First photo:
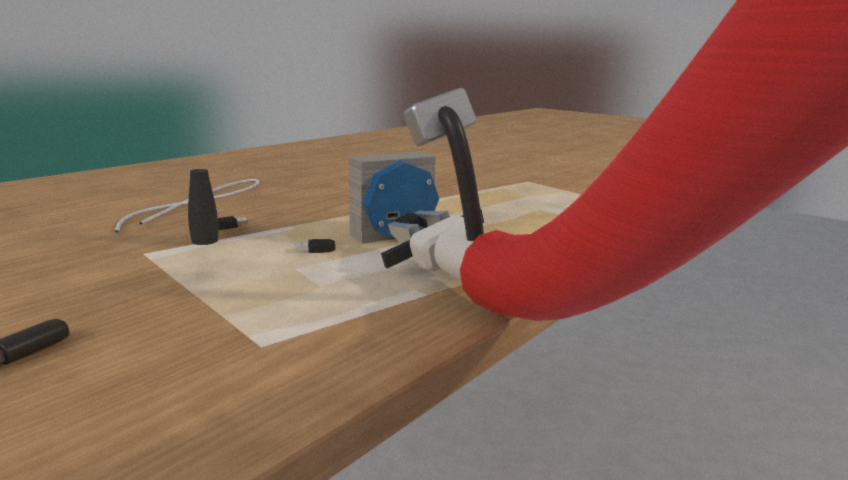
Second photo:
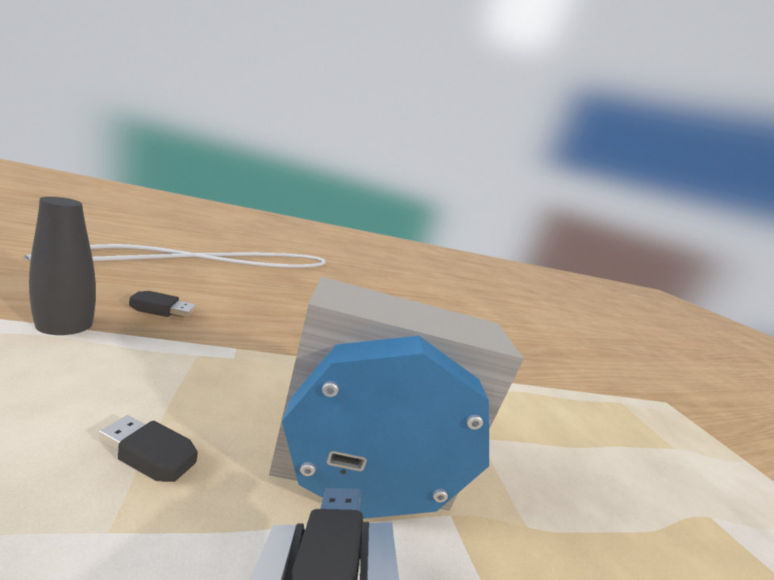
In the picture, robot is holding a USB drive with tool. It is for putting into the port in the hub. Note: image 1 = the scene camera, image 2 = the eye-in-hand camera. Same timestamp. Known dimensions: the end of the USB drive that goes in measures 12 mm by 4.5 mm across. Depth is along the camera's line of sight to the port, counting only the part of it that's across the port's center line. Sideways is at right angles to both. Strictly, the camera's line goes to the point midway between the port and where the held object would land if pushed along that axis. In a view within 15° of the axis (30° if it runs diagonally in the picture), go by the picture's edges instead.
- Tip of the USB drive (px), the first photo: (399, 218)
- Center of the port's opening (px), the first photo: (393, 215)
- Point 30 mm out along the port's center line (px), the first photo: (407, 223)
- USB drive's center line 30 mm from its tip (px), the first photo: (410, 222)
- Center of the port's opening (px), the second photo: (346, 461)
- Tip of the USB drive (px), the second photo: (343, 493)
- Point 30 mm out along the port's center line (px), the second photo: (338, 540)
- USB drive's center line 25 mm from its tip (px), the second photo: (328, 560)
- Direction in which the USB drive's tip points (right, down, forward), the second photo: [0.05, -0.18, 0.98]
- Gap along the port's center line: 14.1 mm
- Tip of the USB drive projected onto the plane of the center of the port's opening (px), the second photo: (346, 461)
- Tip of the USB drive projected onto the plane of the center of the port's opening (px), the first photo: (392, 215)
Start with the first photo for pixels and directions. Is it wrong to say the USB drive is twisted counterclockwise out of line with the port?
No
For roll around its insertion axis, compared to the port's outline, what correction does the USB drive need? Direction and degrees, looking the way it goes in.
Clockwise 16°
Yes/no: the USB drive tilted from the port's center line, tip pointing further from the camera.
Yes
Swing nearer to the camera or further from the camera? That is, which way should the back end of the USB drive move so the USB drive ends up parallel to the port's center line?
Further
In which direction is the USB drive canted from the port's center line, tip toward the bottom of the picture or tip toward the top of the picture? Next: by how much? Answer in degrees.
Down, 4 degrees
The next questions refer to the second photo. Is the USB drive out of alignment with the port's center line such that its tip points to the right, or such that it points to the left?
Right
